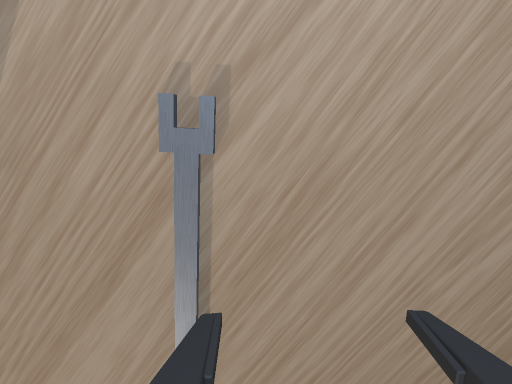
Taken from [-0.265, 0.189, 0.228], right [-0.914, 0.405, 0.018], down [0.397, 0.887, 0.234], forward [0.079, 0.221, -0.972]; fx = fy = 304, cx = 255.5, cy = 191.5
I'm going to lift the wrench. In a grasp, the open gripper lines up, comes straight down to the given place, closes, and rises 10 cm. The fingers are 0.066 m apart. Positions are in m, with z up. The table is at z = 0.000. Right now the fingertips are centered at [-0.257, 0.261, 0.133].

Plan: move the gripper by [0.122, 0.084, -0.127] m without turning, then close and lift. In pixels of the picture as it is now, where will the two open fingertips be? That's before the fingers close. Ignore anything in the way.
[148, 353] and [225, 352]

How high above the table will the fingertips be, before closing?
0.006 m

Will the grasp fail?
Yes
